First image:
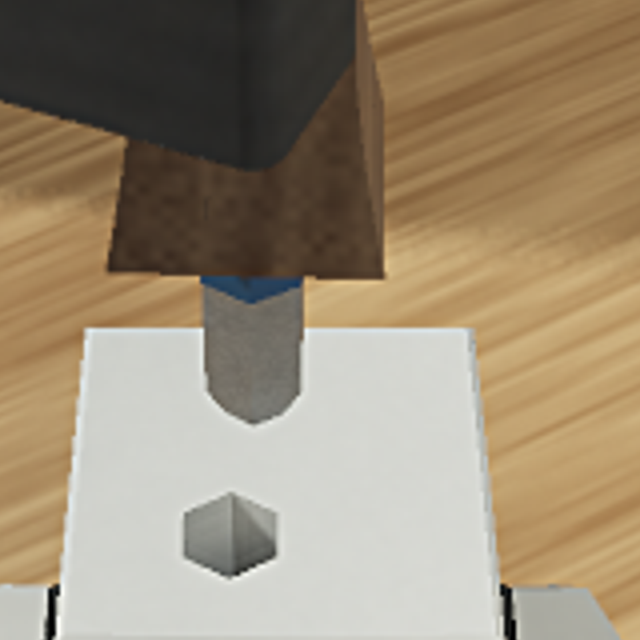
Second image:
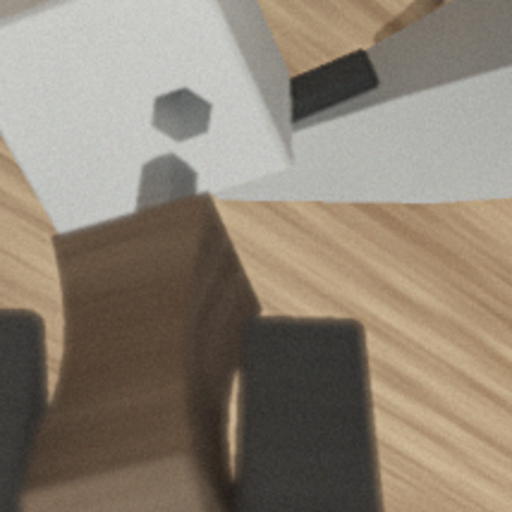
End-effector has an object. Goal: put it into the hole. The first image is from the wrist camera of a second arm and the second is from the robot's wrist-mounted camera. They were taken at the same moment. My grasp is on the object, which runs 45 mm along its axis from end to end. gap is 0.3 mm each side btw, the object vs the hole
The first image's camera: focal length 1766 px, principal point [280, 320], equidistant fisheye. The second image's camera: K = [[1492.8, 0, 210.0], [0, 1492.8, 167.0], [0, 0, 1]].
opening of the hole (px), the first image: [230, 534]
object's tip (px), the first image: [255, 402]
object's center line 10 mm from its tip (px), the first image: [253, 268]
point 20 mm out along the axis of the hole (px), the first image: [222, 294]
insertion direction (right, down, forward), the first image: [0.00, 0.71, 0.71]
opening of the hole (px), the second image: [181, 114]
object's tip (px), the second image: [169, 167]
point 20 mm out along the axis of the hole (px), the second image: [172, 234]
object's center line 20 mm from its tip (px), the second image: [154, 305]
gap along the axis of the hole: 11.7 mm
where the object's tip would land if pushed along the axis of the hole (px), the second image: [174, 102]
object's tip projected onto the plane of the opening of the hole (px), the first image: [257, 534]
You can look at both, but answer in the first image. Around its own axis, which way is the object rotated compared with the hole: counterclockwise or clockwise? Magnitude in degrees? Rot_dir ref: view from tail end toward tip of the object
2° clockwise
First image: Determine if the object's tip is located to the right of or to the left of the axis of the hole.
right
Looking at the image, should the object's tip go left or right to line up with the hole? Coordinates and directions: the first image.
left
